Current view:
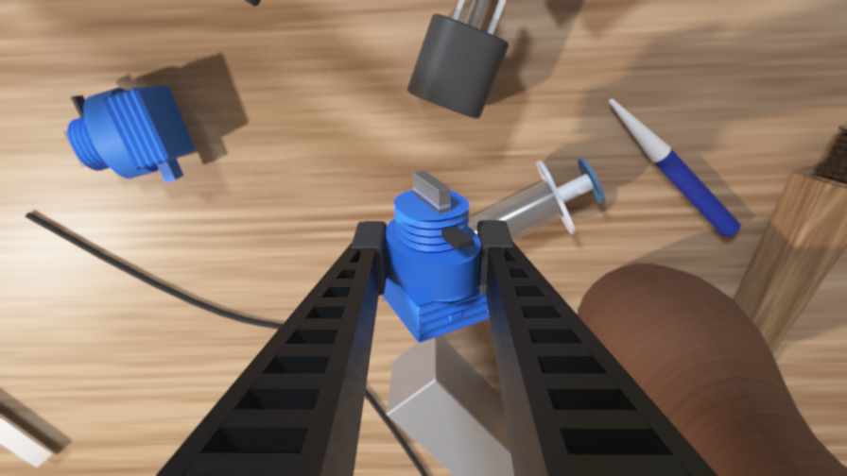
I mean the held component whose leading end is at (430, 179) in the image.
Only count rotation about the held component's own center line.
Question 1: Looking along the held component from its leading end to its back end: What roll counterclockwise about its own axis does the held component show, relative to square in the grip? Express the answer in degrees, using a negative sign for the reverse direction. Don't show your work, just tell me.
+28
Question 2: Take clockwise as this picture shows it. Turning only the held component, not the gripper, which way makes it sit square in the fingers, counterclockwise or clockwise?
clockwise
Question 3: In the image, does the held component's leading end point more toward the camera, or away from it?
toward
